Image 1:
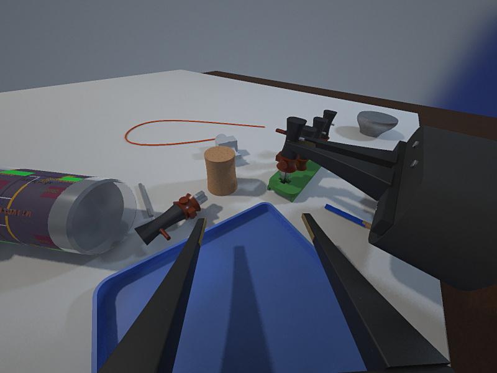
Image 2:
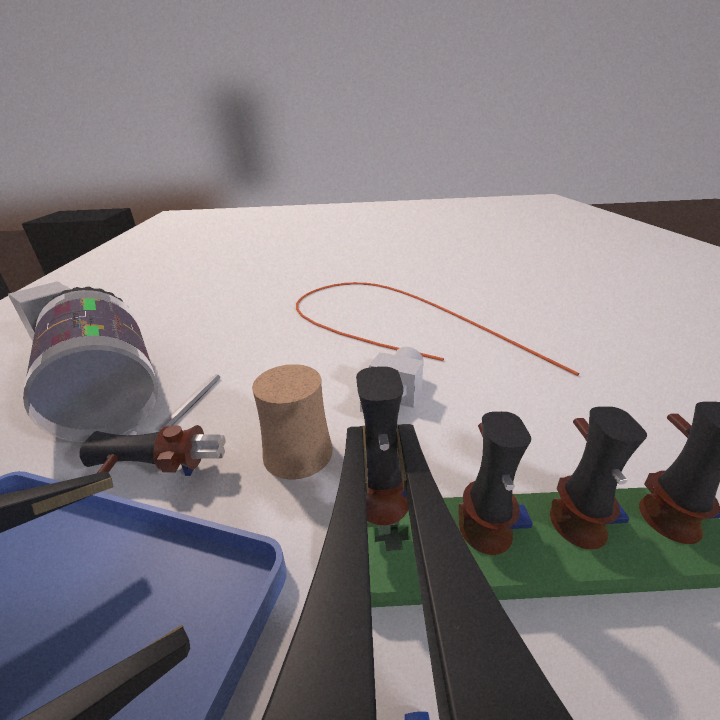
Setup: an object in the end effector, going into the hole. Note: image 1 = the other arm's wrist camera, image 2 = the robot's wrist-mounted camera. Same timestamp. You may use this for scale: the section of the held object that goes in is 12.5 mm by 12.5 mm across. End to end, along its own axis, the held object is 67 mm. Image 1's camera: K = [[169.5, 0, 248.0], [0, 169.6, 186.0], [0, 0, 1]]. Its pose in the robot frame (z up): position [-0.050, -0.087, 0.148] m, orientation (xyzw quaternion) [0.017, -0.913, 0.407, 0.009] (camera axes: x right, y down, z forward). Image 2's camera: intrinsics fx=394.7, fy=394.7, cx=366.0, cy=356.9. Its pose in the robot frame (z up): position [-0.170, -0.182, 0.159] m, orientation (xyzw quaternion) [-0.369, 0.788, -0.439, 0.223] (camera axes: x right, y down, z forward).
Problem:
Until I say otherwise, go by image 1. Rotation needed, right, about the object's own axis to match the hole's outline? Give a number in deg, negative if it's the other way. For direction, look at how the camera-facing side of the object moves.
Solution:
-3

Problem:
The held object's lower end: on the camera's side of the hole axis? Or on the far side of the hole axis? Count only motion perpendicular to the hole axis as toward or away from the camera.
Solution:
Camera's side

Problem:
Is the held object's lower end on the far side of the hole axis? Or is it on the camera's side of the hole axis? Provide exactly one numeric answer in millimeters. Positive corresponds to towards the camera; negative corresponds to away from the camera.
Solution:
3.5

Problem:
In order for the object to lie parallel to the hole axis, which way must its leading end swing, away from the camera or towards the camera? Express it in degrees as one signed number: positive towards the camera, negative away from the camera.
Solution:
1

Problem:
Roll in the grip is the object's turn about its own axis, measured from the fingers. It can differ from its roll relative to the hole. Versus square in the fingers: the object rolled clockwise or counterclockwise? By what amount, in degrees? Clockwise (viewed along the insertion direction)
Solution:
Counterclockwise, 3 degrees

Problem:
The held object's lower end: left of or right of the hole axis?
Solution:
Left

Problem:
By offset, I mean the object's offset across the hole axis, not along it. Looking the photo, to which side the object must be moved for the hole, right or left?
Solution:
Right

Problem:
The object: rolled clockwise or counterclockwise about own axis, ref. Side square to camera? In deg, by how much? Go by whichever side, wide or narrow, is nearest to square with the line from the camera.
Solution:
Hard to tell from this view: somewhere between 38 degrees clockwise and 0 degrees. I'd look again from closer, or from another side.

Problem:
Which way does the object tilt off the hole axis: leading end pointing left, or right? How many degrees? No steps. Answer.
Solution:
0 degrees
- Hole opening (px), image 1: [284, 179]
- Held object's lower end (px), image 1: [284, 176]
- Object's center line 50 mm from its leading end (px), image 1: [292, 137]
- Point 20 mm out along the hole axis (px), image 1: [287, 166]
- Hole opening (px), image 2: [392, 533]
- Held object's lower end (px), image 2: [382, 521]
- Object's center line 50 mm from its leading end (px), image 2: [380, 425]
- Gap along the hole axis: 8.0 mm
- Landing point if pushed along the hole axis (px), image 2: [382, 533]
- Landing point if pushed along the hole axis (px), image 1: [283, 181]

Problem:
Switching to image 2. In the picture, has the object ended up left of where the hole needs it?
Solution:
Yes

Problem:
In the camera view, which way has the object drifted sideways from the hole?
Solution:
To the left
